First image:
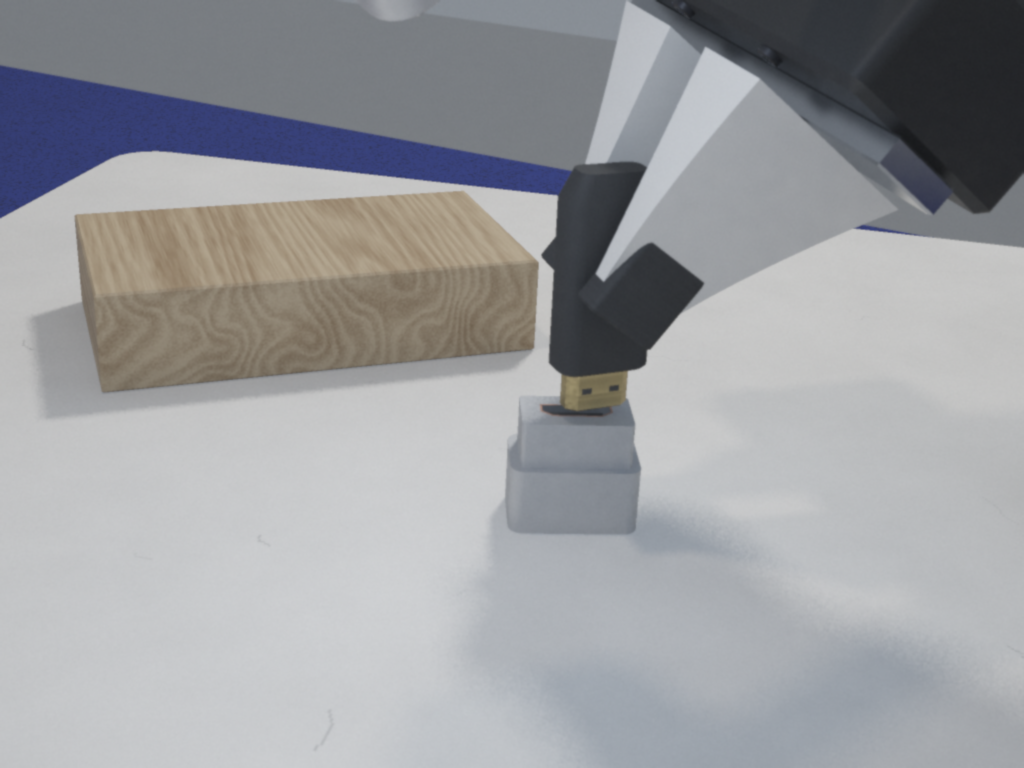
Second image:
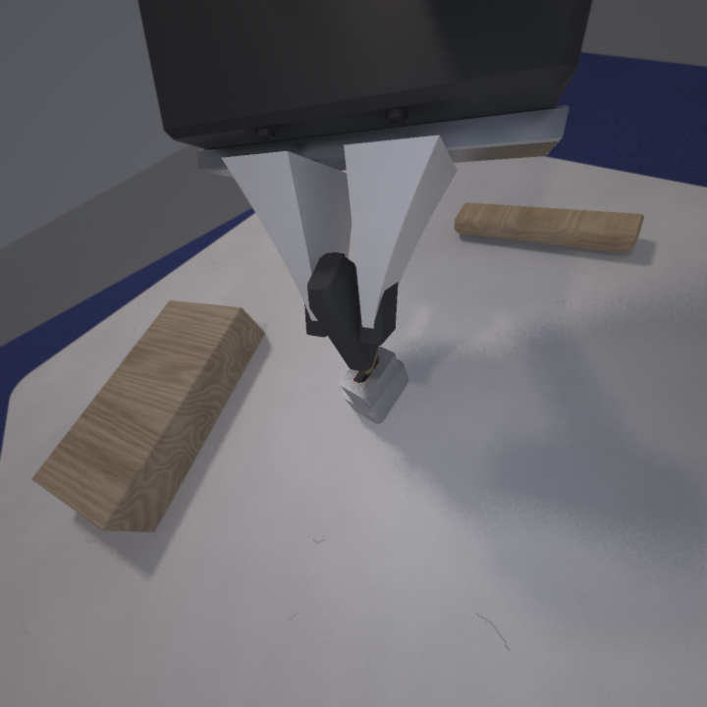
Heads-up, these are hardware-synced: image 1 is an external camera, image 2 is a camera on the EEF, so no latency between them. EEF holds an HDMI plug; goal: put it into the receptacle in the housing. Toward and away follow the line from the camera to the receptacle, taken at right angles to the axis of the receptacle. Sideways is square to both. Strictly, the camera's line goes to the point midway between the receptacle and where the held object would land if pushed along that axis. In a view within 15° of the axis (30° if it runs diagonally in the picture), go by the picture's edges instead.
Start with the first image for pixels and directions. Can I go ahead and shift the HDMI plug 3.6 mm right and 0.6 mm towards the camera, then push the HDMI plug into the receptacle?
No. That move goes the wrong way. Roll the HDMI plug 18 degrees clockwise, as seen from its rear end. Shift the HDMI plug 3.6 mm left and 0.6 mm towards the camera. Then push it straight in.
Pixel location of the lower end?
x=594, y=404
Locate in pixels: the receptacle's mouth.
x=576, y=410
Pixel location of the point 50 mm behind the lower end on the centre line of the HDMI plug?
x=611, y=170
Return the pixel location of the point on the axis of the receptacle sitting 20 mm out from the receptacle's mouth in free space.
x=582, y=321
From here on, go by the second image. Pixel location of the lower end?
x=371, y=360
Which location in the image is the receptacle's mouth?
x=367, y=368
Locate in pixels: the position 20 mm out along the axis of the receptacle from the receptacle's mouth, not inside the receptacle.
x=353, y=342
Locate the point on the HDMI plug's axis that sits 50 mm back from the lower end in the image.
x=325, y=272
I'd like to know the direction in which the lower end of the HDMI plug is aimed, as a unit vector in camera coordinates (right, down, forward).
[0.31, 0.53, 0.79]
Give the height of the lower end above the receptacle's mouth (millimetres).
1.5 mm
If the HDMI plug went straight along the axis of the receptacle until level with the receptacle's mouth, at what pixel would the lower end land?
x=371, y=361
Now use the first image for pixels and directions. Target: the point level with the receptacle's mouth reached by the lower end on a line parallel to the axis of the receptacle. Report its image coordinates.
x=594, y=410
